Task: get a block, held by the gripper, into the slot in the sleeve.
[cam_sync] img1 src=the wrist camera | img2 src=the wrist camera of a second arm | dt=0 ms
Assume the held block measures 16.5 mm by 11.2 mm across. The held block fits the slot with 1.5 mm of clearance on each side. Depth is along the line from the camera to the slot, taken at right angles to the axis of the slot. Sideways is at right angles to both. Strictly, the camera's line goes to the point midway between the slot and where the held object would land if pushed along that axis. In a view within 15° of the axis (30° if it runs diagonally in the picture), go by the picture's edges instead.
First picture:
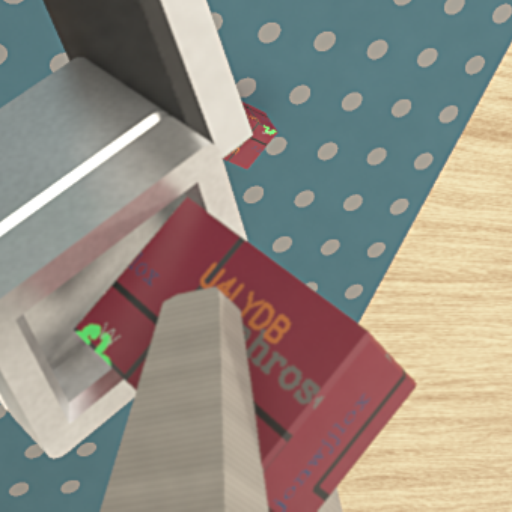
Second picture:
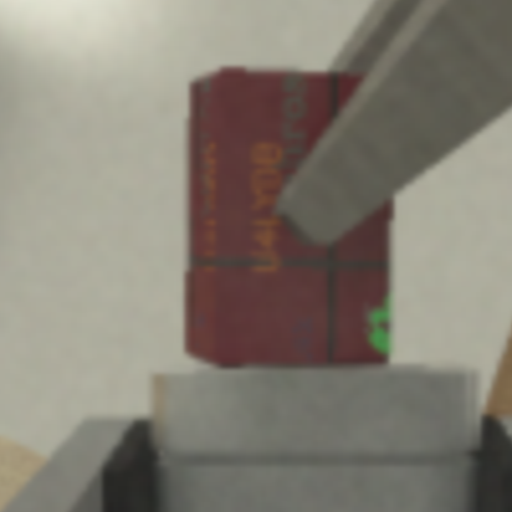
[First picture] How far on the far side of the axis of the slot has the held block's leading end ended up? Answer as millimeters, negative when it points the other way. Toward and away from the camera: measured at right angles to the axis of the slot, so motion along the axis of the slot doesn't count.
+0.6
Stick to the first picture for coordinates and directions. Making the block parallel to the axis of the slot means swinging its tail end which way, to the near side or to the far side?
Far side
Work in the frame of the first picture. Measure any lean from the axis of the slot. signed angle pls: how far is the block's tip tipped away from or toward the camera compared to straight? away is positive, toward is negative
+3°
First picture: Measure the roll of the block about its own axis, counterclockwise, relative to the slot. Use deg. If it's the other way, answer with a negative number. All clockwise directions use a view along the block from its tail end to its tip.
+18
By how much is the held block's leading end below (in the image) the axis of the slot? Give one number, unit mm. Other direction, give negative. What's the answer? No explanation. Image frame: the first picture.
-2.9
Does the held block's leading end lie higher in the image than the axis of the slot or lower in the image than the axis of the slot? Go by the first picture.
Higher
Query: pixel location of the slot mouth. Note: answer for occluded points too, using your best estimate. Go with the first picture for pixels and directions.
[133, 303]
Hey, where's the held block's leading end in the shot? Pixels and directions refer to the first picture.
[157, 286]
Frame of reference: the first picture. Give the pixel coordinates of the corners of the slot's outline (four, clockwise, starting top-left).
[29, 320], [191, 196], [223, 289], [75, 409]
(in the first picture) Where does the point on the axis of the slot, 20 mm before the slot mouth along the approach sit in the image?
[265, 418]
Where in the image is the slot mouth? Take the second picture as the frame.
[316, 367]
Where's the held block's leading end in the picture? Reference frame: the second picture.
[285, 362]
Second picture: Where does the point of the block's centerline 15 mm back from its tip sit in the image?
[287, 200]
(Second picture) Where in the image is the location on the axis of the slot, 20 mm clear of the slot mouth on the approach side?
[315, 152]
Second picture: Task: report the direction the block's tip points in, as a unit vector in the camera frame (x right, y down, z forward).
[-0.02, 1.00, 0.01]
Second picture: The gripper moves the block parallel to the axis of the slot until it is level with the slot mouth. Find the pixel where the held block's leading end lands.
[285, 367]
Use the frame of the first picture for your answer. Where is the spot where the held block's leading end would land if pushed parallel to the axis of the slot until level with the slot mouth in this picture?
[154, 283]
